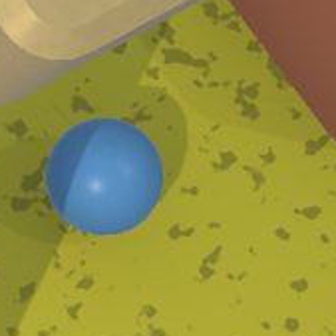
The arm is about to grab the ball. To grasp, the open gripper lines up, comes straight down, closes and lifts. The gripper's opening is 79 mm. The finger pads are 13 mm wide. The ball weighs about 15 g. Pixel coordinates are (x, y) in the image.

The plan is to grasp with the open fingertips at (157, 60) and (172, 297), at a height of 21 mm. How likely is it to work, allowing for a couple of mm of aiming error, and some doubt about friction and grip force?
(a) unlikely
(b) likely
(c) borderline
c
